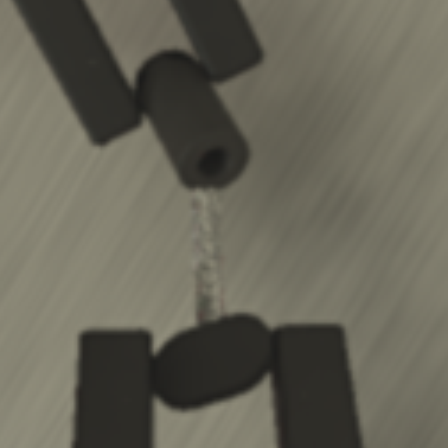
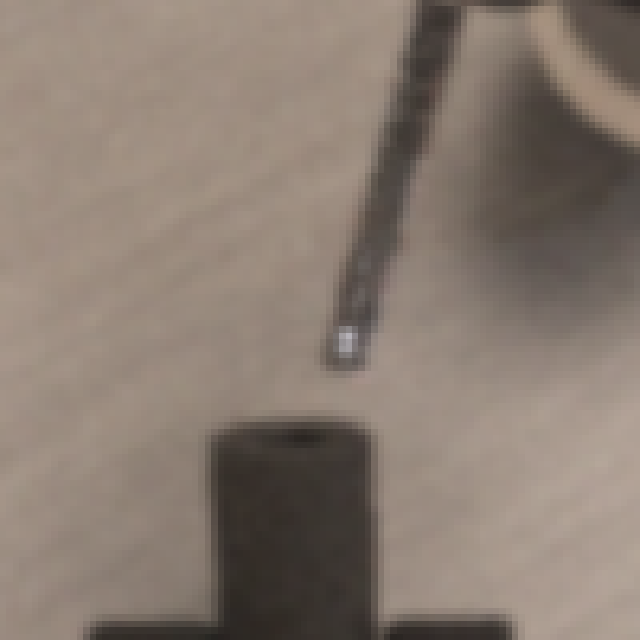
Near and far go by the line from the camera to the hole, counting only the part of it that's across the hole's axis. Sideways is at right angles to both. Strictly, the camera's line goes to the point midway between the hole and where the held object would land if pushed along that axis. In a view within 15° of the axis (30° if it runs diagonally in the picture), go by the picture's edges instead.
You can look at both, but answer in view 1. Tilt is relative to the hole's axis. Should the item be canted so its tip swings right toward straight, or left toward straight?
Left
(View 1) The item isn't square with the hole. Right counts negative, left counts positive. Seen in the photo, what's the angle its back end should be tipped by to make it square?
-16.4°
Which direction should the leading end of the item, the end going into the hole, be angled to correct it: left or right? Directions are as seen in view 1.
left
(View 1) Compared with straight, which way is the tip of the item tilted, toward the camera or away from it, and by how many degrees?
Away from the camera, 7.1°
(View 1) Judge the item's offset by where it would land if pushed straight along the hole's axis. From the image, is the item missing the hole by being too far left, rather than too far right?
Yes
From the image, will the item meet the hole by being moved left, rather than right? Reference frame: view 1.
No
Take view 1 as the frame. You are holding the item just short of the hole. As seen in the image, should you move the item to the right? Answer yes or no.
Yes
